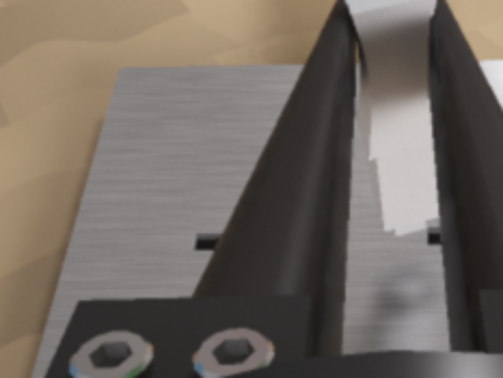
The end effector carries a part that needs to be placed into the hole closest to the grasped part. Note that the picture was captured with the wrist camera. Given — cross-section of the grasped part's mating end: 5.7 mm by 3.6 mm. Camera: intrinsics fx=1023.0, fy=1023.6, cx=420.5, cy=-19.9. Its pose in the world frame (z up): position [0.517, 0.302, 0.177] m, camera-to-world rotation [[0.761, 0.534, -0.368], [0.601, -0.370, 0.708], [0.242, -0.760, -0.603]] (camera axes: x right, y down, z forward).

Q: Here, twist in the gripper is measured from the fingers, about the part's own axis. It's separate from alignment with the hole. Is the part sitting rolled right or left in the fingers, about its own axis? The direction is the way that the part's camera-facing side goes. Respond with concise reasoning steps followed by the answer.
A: Across its tip, its midline runs from (393, 229) to (423, 221)
Square in the fingers, that would run from (392, 226) to (424, 224)
So it's rolled about 15° right
Final answer: Right
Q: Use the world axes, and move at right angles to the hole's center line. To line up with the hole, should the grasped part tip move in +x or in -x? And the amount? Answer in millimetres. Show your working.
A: Move right ≈ 6.5 mm, along [0.77, 0.59, 0.24]
Move away from the camera ≈ 3.4 mm, along [-0.61, 0.79, 0.01]
x: 6.5 × 0.77 + 3.4 × -0.61 = 2.9 mm
Final answer: 2.9 mm +x
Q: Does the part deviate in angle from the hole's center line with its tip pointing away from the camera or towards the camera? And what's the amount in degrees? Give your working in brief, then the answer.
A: If it were straight, the part would be seen about 38° from end-on
It's seen about 38° from end-on
Its rear end leans 38 - 38 = 0°
Final answer: 0 degrees
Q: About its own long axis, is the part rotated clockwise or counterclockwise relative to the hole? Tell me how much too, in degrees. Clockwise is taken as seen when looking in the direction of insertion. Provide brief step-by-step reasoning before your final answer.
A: Across its tip, its midline runs from (393, 229) to (423, 221)
Matched to the hole, that would run from (392, 226) to (424, 224)
So it's rolled about 15° counterclockwise
Final answer: 15 degrees counterclockwise
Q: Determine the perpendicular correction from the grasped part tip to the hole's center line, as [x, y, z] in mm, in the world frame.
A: [3.0, 6.5, 1.6]
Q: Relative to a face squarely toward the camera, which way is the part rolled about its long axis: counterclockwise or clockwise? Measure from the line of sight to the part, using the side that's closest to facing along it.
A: Counterclockwise
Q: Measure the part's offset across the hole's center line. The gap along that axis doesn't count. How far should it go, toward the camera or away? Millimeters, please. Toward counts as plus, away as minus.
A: -3.4 mm
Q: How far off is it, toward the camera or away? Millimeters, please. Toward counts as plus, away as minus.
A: +3.4 mm
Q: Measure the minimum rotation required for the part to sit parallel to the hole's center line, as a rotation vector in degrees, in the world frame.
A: [-2, 3, 0]
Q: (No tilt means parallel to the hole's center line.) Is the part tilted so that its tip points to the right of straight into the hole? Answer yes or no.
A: yes
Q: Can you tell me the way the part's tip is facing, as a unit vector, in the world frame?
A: [0.22, 0.18, -0.96]
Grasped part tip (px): (408, 225)
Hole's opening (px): (443, 235)
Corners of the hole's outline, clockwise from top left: (427, 227), (458, 227), (459, 243), (427, 244)
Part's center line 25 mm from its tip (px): (399, 130)
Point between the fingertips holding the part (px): (391, 35)
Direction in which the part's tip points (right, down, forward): [0.05, 0.78, 0.63]
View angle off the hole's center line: 37 degrees
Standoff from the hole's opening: 7.4 mm
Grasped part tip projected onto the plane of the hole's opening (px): (408, 250)
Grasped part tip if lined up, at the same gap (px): (444, 210)
